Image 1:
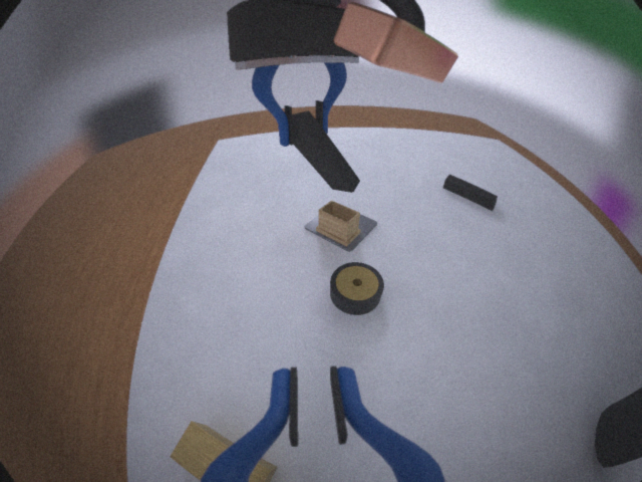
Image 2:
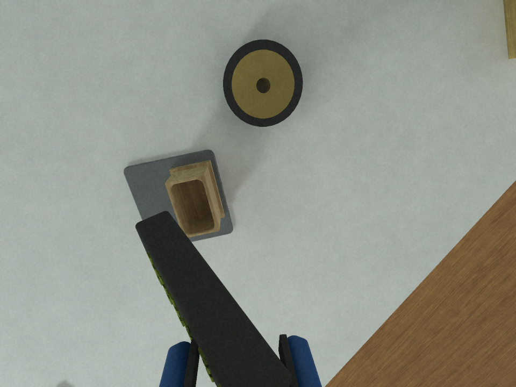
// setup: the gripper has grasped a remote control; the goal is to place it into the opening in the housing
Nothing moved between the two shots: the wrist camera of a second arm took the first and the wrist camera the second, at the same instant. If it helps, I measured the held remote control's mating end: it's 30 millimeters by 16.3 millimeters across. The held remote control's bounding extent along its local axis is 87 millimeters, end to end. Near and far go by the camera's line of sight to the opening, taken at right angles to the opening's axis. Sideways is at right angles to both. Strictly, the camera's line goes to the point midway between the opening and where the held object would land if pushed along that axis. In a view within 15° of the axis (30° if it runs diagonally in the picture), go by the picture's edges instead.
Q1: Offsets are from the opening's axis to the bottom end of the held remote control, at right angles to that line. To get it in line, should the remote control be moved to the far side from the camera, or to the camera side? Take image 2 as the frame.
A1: To the camera side, 12.3 mm.
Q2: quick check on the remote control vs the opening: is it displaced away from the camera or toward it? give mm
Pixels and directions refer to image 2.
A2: away from the camera, 12.3 mm
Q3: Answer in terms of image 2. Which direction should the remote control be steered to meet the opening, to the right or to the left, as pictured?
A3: It should be steered to the right.
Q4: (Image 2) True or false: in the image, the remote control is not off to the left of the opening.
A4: False
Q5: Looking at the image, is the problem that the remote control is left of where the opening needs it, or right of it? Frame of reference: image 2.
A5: It's left of it.
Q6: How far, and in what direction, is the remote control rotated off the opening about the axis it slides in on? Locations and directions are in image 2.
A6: 2.5 degrees clockwise
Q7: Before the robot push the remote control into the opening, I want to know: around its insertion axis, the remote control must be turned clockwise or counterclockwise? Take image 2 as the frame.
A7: Counterclockwise
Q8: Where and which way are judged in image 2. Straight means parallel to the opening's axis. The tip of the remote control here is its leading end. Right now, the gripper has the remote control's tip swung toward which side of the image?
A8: Left
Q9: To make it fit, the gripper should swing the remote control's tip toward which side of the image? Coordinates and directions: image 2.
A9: Right
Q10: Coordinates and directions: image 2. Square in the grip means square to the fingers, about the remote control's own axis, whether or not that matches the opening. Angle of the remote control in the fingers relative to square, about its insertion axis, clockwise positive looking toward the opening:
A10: -6.1°
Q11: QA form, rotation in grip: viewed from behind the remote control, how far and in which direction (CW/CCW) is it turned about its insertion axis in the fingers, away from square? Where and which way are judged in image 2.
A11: 6.1° CCW
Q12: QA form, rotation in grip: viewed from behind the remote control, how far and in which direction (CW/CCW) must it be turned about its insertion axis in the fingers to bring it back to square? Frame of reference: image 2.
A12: 6.1° CW
